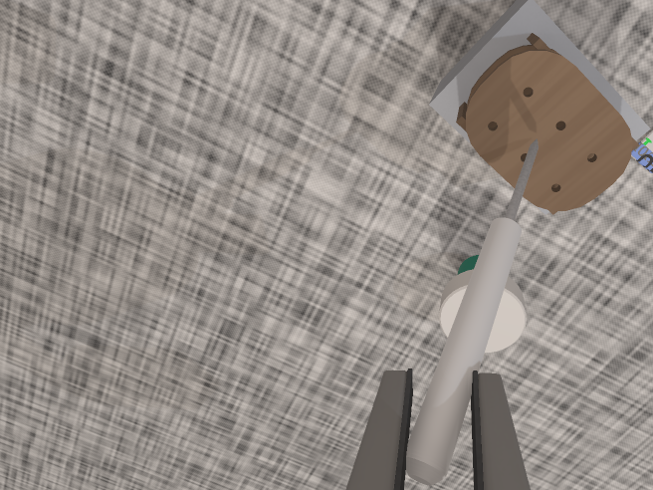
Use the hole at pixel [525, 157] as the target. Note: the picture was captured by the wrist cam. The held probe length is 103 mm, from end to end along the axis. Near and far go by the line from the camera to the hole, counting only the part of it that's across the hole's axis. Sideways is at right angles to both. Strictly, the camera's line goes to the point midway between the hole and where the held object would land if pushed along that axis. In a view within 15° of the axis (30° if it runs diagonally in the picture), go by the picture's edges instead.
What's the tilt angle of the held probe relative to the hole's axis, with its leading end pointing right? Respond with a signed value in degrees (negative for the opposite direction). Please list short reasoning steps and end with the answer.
Leading end at (536, 139)
50 mm back along its center line: (497, 252)
If it were straight, that would be at (561, 202)
The difference has a component of 78.6 px left
At about 4.06 px/mm, that's 78.6 / 4.06 = 19.4 mm
Its tail end leans asin(19.4 / 50) = 23° that way, so its leading end points right
So: +23
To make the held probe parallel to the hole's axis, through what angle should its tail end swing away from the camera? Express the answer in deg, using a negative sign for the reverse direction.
-14
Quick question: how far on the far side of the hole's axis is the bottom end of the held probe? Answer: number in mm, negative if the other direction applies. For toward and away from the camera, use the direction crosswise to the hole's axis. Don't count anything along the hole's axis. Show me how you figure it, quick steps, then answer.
Leading end at (536, 139), hole at (525, 157)
Gap along the axis ≈ 2.0 mm
Pushed straight in, it lands at (536, 137)
Its miss has a component of 15.7 px toward the camera
Scale that way ≈ 2.72 px/mm
Offset = 15.7 / 2.72 = 5.8 mm
So: -5.8
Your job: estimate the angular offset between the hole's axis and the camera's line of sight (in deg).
20
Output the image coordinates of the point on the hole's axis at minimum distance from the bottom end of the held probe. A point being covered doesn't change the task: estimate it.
(525, 159)
